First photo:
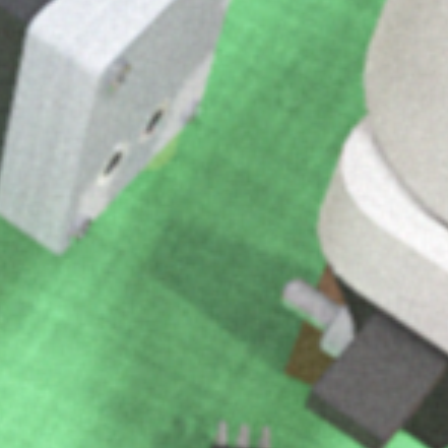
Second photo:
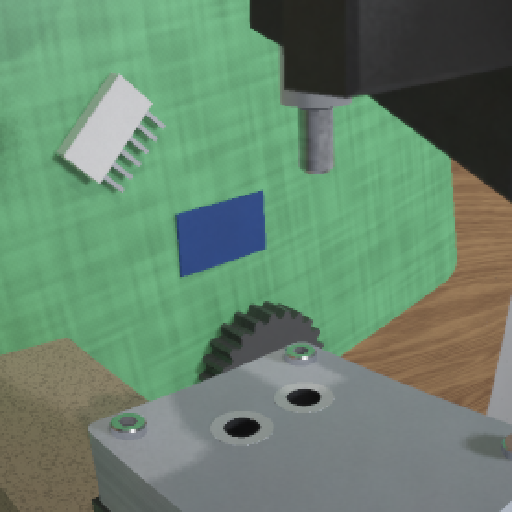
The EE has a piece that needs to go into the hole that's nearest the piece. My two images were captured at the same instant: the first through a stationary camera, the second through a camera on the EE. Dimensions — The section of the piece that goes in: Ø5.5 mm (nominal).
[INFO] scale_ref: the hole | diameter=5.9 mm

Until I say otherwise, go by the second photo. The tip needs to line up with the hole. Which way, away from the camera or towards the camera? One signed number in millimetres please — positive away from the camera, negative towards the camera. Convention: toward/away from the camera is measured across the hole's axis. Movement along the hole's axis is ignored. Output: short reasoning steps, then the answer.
The second photo: tip at (316, 171), hole at (304, 397)
The first photo: tip at (287, 288), hole at (113, 163)
Let g be the gap along the axis, d the offset away from the second photo's camera, and s the offset to the right in the second photo
s ≈ 2.5 mm
In the second photo it looks 34.7 mm out along the axis: 0.84 g + 0.54 d - 0.01 s = 34.7
In the first photo it looks 0.9 mm across the axis (down is positive): 0.98 d + 0.19 s = 0.9
Solving: g = 41.1 mm, d = 0.4 mm
Final answer: -0.4
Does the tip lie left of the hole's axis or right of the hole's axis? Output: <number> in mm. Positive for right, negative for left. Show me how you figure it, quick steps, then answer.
Tip at (316, 171), hole at (304, 397)
Gap along the axis ≈ 40.9 mm
Pushed straight in, it lands at (319, 395)
Its miss has a component of 15.0 px right
Scale that way ≈ 5.94 px/mm
Offset = 15.0 / 5.94 = 2.5 mm
Final answer: 2.5
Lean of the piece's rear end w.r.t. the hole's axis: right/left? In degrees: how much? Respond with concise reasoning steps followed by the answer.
Tip at (316, 171)
10 mm back along its center line: (315, 108)
If it were straight, that would be at (315, 108)
The difference has a component of 0.0 px right
At about 6.58 px/mm, that's 0.0 / 6.58 = 0.0 mm
Its rear end leans asin(0.0 / 10) = 0° that way
Final answer: 0°
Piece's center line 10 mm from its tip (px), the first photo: (333, 319)
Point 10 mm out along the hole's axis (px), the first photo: (155, 192)
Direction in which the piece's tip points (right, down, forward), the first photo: [-0.78, -0.53, 0.33]
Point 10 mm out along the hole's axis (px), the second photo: (303, 348)
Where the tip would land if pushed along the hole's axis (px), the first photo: (107, 165)
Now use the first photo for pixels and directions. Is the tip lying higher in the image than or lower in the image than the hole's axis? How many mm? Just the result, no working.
Lower, 0.9 mm
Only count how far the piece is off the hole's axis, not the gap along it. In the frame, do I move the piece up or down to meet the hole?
up
